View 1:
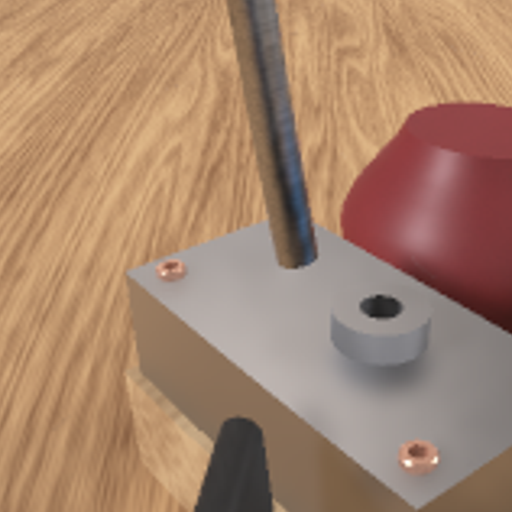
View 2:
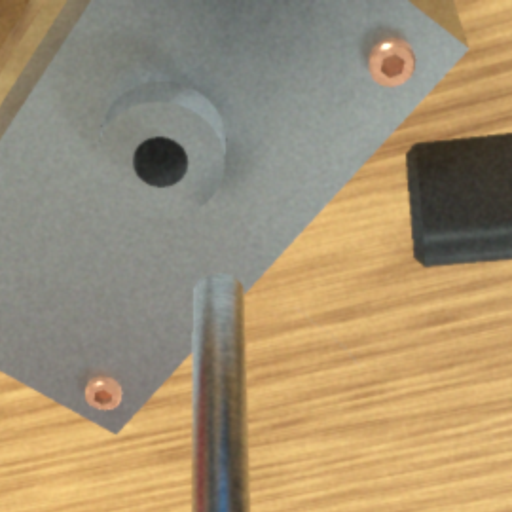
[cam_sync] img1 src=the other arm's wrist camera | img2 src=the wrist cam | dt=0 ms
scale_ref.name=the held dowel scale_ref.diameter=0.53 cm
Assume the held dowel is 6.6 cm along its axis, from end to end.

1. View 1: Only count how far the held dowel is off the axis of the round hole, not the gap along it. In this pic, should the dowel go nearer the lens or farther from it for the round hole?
Farther
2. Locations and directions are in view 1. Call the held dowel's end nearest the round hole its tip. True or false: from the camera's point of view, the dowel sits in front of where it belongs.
True
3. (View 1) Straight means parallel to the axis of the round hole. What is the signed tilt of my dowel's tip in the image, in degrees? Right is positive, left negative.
9°
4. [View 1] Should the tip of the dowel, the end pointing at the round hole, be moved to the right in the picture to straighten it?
No
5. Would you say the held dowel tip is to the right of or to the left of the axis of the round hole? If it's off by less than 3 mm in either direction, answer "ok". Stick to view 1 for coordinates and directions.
left
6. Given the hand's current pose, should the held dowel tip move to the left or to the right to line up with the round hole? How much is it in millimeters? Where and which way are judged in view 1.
11.0 mm right
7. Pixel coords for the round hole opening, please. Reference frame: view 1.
(381, 307)
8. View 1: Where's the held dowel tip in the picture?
(297, 257)
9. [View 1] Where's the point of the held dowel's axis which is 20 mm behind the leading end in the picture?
(269, 106)
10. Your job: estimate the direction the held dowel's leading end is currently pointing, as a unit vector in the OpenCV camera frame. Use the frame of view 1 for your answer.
[0.10, 0.81, 0.58]
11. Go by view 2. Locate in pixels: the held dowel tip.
(218, 292)
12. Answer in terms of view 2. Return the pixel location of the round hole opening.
(160, 162)
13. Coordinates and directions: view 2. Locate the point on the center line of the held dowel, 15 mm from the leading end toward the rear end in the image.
(219, 398)
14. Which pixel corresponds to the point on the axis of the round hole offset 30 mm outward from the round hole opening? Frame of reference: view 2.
(138, 329)
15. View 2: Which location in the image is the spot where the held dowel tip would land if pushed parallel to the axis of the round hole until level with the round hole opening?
(220, 242)
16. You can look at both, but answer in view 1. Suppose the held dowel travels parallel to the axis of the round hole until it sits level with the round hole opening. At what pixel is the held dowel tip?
(298, 322)
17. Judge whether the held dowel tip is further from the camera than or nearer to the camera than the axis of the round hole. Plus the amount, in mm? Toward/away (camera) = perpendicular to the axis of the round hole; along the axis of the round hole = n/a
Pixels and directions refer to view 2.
9.2 mm further
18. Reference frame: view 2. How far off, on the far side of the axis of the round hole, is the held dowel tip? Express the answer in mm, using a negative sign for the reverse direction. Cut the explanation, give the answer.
+9.2
